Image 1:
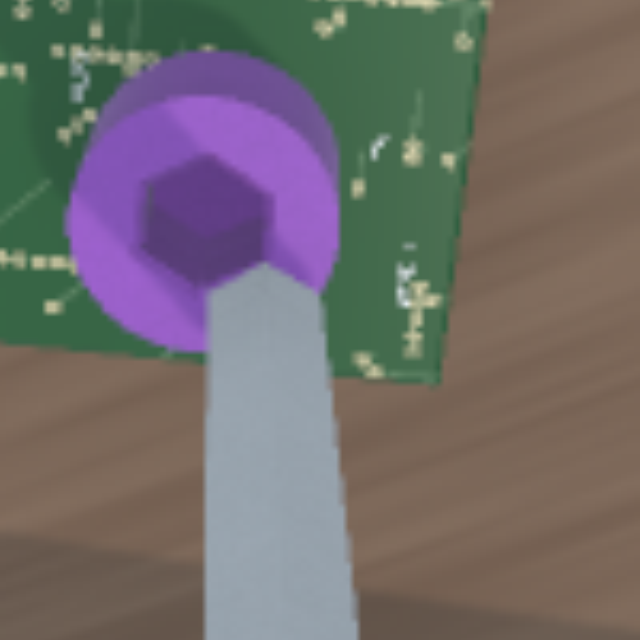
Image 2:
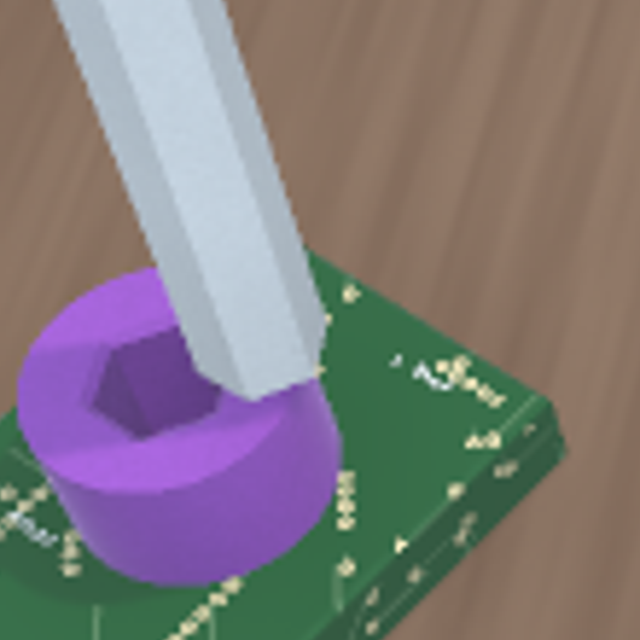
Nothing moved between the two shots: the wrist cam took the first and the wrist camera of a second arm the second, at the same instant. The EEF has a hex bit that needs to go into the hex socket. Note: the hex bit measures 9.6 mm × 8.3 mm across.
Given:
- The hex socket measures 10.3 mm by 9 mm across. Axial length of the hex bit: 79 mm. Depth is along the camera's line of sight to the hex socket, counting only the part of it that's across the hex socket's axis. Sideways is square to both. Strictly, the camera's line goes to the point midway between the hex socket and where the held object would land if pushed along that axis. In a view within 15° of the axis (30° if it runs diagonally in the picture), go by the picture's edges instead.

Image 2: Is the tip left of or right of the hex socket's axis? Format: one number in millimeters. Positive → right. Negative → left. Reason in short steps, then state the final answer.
Tip at [265, 353], hex socket at [159, 375]
Gap along the axis ≈ 1.9 mm
Pushed straight in, it lands at [271, 369]
Its miss has a component of 105.0 px right
Scale that way ≈ 14.39 px/mm
Offset = 105.0 / 14.39 = 7.3 mm
Answer: 7.3

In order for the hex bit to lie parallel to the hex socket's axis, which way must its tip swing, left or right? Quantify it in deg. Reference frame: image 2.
2 deg right

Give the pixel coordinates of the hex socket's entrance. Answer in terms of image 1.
[203, 227]

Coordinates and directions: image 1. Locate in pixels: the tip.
[263, 320]

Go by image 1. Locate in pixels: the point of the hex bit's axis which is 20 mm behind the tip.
[268, 434]

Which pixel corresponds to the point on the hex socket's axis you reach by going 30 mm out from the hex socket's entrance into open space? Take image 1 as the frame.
[176, 391]

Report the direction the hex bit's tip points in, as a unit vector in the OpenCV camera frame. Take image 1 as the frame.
[-0.04, -0.35, 0.93]

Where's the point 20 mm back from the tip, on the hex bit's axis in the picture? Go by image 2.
[198, 167]

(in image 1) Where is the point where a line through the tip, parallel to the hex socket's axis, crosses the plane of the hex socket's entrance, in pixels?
[264, 310]

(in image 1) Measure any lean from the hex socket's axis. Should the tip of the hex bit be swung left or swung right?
It should be swung right.

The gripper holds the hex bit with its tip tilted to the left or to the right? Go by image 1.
The tip is tilted to the left.
